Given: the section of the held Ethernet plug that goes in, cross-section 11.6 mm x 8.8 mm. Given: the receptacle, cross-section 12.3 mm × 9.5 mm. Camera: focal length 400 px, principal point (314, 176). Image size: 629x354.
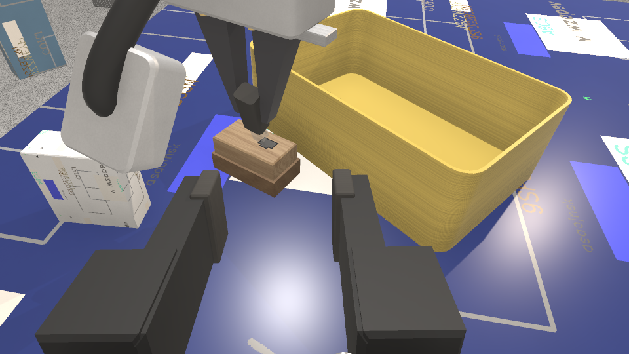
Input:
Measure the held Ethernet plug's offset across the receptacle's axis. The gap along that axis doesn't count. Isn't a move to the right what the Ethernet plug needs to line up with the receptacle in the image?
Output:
Yes

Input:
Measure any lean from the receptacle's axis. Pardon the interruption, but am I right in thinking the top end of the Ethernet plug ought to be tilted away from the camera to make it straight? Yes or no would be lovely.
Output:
Yes

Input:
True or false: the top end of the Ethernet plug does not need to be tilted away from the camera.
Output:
False

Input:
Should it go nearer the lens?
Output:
No

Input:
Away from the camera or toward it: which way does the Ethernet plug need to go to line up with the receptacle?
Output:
away

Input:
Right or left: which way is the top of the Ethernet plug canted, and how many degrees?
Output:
Left, 6 degrees

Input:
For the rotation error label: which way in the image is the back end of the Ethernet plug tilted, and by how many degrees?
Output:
Left, 6°

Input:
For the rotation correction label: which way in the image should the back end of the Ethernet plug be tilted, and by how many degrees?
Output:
Right, 6°
